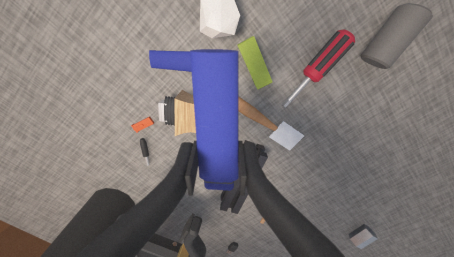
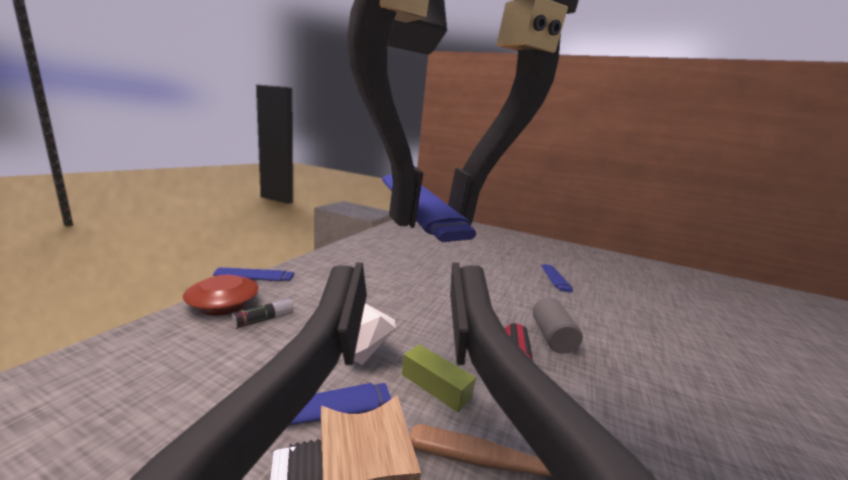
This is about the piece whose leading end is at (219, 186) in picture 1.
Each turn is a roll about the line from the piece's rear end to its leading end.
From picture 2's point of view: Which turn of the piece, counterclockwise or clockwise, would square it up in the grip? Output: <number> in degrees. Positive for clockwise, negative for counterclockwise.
3
